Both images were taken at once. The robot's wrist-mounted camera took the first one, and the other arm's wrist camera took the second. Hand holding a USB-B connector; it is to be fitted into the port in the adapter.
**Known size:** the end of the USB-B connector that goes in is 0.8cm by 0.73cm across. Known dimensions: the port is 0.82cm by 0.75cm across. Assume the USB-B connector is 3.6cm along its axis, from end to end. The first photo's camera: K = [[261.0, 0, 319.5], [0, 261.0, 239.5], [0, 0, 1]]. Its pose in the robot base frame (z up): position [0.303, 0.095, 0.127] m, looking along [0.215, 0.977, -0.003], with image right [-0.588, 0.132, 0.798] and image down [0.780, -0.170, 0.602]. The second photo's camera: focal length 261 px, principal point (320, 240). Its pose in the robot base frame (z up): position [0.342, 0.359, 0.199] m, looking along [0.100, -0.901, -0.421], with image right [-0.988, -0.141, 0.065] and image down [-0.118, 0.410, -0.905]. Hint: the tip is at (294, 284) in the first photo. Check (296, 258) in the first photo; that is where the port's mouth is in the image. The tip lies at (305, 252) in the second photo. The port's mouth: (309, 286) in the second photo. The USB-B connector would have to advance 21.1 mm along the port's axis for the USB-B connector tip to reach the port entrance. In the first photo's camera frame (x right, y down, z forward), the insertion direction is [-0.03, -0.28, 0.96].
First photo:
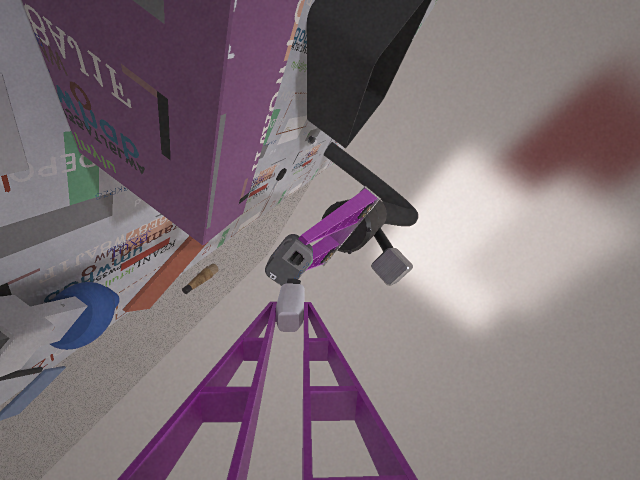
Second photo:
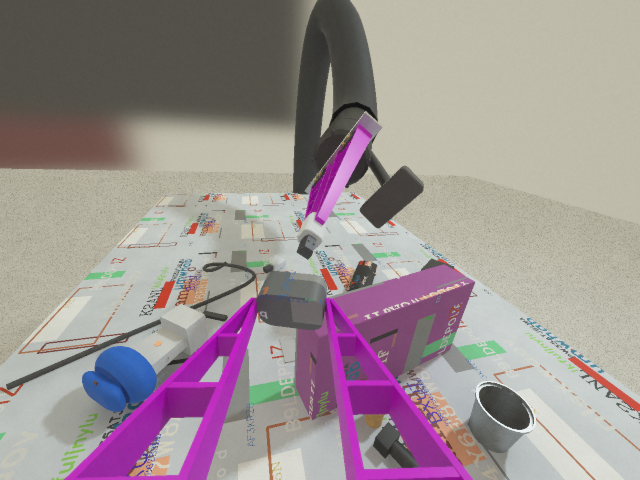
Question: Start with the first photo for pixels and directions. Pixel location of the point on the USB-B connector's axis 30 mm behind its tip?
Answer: (289, 314)
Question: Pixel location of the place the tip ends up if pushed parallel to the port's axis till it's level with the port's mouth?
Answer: (296, 269)
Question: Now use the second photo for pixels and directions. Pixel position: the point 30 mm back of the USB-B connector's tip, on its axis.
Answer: (314, 224)
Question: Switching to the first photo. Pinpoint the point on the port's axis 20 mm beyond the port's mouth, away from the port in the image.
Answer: (294, 271)
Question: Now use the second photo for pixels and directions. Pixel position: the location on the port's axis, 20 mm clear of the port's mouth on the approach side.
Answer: (316, 261)
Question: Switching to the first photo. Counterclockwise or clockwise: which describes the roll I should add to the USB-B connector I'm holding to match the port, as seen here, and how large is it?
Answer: Clockwise, 36°.
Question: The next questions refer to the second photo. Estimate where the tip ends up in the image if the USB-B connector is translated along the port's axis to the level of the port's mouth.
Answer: (297, 279)
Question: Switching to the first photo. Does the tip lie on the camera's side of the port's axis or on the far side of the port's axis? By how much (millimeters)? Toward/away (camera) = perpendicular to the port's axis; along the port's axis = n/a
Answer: far side, 8 mm
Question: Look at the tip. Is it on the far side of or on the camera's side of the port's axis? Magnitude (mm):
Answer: far side, 8 mm
